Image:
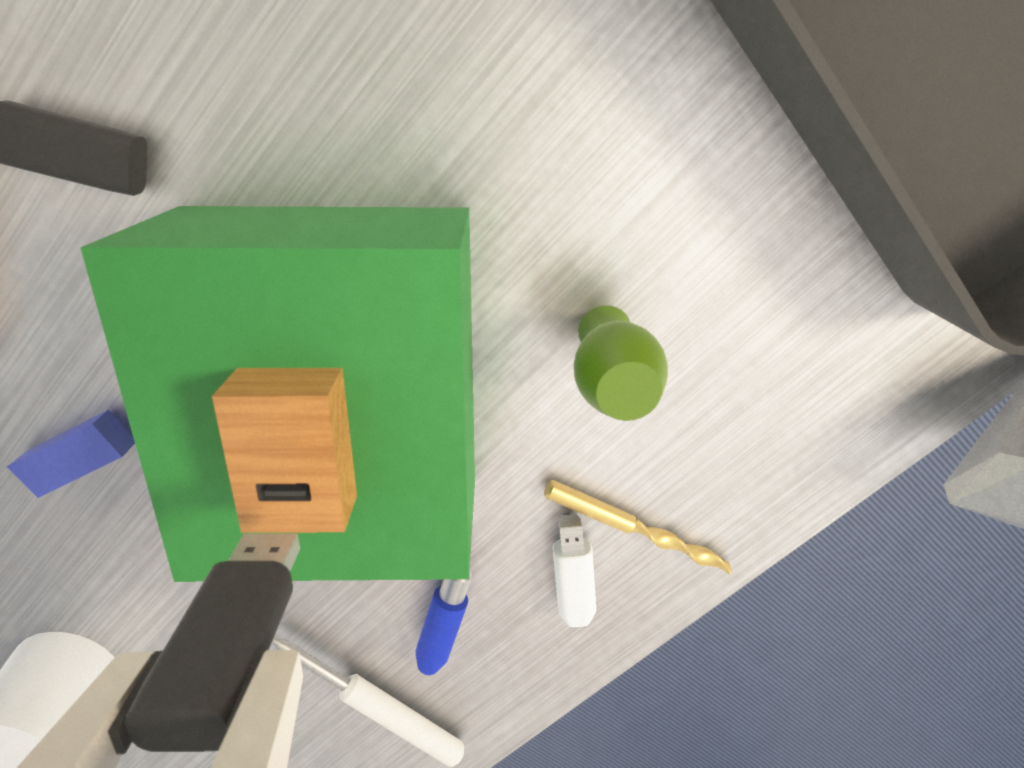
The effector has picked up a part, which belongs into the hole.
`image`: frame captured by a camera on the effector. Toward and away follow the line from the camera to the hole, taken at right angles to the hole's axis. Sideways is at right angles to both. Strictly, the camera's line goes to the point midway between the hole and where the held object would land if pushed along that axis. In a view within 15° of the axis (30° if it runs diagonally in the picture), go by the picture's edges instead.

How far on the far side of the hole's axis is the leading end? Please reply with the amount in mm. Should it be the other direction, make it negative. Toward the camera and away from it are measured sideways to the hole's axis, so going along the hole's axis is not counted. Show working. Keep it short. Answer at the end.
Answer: Leading end at (272, 540), hole at (283, 492)
Gap along the axis ≈ 12.4 mm
Pushed straight in, it lands at (288, 507)
Its miss has a component of 11.7 px farther from the camera
Scale that way ≈ 3.39 px/mm
Offset = 11.7 / 3.39 = 3.5 mm
So: +3.5

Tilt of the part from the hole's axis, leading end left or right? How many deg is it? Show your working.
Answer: Leading end at (272, 540)
30 mm back along its center line: (218, 648)
If it were straight, that would be at (219, 648)
The difference has a component of 1.0 px left
At about 5.69 px/mm, that's 1.0 / 5.69 = 0.2 mm
Its rear end leans asin(0.2 / 30) = 0° that way
So: 0°

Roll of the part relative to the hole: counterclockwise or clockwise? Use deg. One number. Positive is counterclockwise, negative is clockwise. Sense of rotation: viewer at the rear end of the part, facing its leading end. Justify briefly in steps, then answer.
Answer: Across its leading end, its midline runs from (245, 540) to (299, 540)
Matched to the hole, that would run from (245, 540) to (299, 540)
So it's rolled about 0°
So: 0

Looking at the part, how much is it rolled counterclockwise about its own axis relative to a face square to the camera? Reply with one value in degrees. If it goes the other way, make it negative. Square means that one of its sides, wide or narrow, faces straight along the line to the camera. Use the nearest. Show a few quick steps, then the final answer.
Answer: Across its leading end, its midline runs from (245, 540) to (299, 540)
Square to the camera, that would run from (246, 530) to (297, 550)
So it's rolled about 29° counterclockwise
So: +29

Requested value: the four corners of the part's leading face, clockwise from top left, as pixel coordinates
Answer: (243, 532), (297, 532), (300, 548), (246, 548)

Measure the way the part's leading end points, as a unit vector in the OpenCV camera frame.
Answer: [-0.02, -0.43, 0.90]

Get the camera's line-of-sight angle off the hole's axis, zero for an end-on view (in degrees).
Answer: 39

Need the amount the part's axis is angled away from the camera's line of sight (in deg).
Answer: 43
